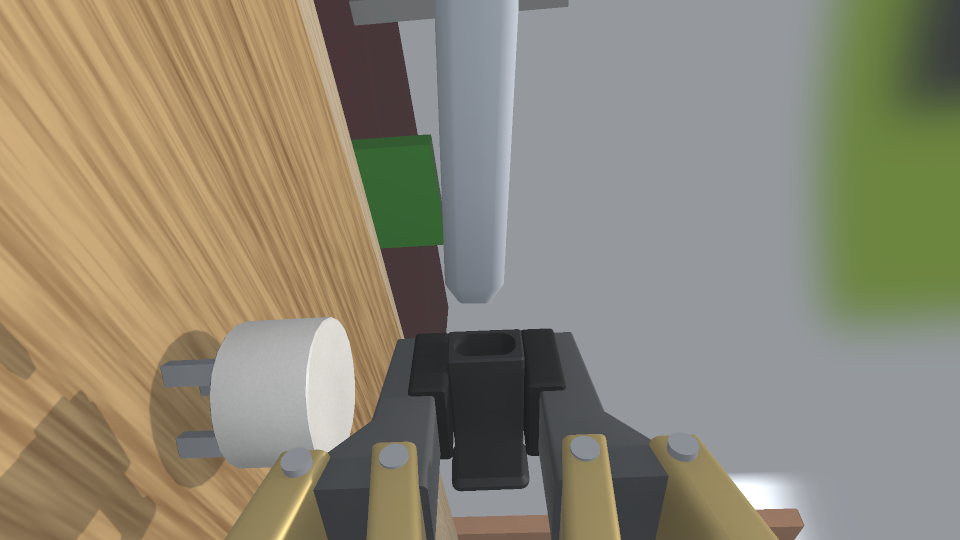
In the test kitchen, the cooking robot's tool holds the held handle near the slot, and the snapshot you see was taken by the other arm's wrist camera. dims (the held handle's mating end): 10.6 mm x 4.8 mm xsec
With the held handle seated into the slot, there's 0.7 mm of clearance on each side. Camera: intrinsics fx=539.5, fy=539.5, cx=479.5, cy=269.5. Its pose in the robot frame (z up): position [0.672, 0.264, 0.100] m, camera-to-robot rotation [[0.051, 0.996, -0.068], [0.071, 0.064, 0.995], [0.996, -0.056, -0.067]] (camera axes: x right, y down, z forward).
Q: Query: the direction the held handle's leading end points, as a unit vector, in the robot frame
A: [0.72, 0.69, -0.10]

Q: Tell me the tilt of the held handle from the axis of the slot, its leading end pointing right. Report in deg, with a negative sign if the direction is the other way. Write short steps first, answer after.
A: Leading end at [474, 298]
30 mm back along its center line: [475, 149]
If it were straight, that would be at [466, 142]
The difference has a component of 9.1 px right
At about 6.64 px/mm, that's 9.1 / 6.64 = 1.4 mm
Its rear end leans asin(1.4 / 30) = 3° that way, so its leading end points left
So: -3

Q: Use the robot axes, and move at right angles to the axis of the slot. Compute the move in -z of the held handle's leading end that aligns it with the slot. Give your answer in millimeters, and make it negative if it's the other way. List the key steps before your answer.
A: Move right ≈ 1.6 mm, along [0.00, 0.07, 1.00]
Move away from the camera ≈ -1.8 mm, along [-0.63, 0.78, -0.05]
z: 1.6 × 1.0 + -1.8 × -0.05 = 1.7 mm
So: -1.7

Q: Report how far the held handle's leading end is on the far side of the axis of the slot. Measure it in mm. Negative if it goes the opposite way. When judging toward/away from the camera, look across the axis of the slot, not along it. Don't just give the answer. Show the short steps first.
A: Leading end at [474, 298], slot at [484, 344]
Gap along the axis ≈ 9.8 mm
Pushed straight in, it lands at [476, 338]
Its miss has a component of 6.4 px away from the camera
Scale that way ≈ 3.51 px/mm
Offset = 6.4 / 3.51 = 1.8 mm
So: 1.8

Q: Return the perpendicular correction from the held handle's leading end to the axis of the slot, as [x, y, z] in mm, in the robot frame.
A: [1.1, -1.3, 1.7]

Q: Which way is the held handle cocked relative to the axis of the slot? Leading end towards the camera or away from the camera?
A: Away

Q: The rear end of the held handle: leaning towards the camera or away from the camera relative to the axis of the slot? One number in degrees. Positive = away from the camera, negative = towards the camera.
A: -5
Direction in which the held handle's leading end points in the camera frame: [-0.01, 0.77, 0.64]
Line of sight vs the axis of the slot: 47°
